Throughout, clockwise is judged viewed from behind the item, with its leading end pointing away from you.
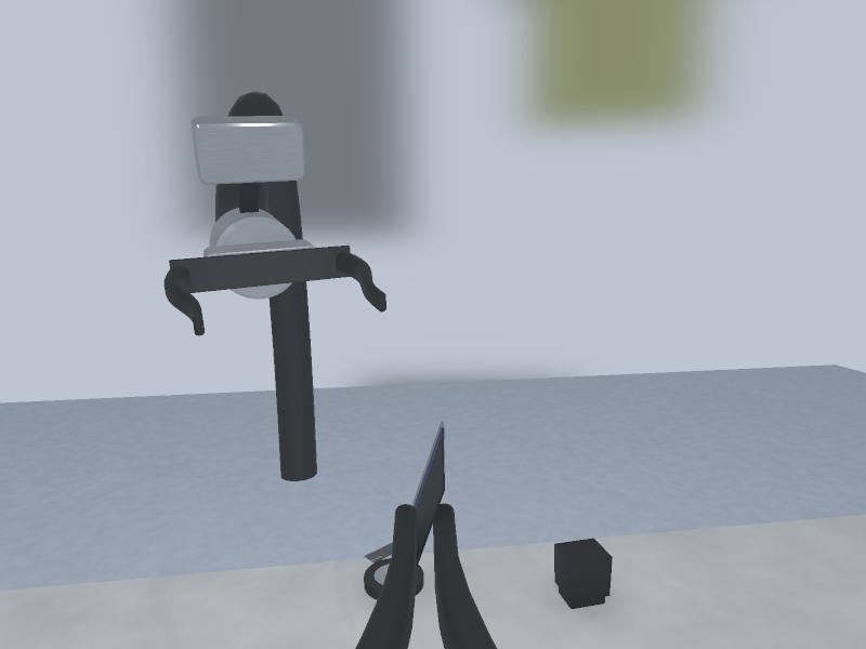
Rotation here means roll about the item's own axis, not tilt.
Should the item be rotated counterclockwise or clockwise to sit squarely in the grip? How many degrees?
18.3 degrees counterclockwise
